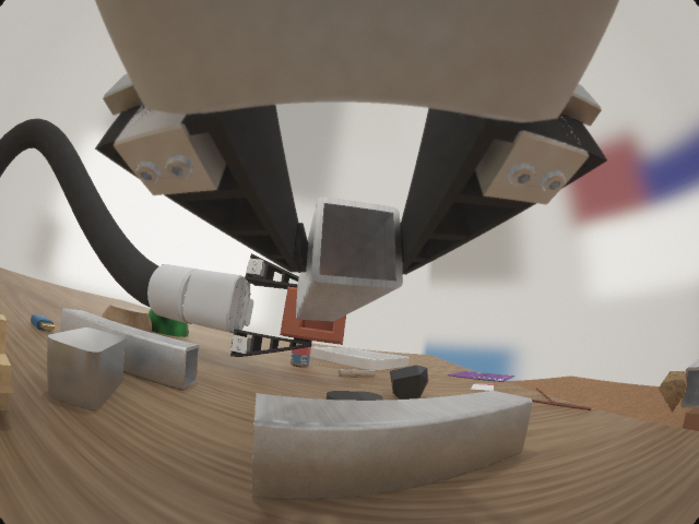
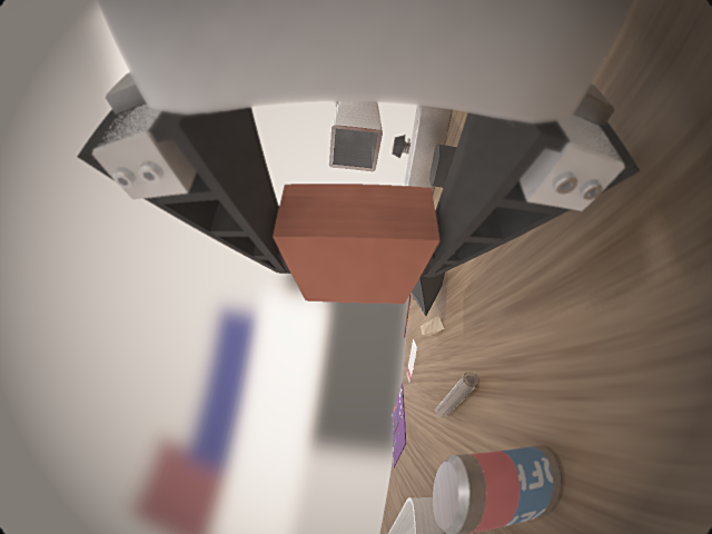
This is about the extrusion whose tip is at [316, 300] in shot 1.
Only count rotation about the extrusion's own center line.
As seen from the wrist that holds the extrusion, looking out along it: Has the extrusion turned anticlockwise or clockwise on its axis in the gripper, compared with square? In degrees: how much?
Clockwise, 0.1°

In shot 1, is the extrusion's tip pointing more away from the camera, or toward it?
Away
